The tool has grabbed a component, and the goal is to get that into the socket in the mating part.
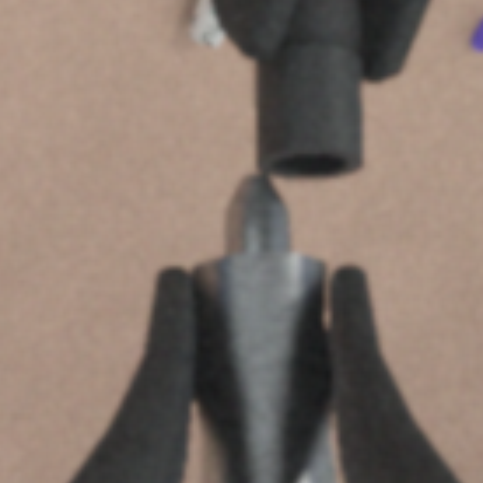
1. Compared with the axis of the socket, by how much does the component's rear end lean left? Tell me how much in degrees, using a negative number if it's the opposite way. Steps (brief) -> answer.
Tip at [255, 177]
20 mm back along its center line: [263, 391]
If it were straight, that would be at [257, 392]
The difference has a component of 6.6 px right
At about 11.2 px/mm, that's 6.6 / 11.2 = 0.6 mm
Its rear end leans asin(0.6 / 20) = 2° that way, so its tip points left
Final answer: -2
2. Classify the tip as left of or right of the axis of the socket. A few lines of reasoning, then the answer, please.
Tip at [255, 177], socket at [309, 165]
Gap along the axis ≈ 1.4 mm
Pushed straight in, it lands at [255, 162]
Its miss has a component of 54.7 px left
Scale that way ≈ 10.78 px/mm
Offset = 54.7 / 10.78 = 5.1 mm
Final answer: Left
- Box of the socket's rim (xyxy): [272, 153, 347, 176]
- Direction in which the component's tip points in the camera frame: [-0.03, -0.98, 0.22]
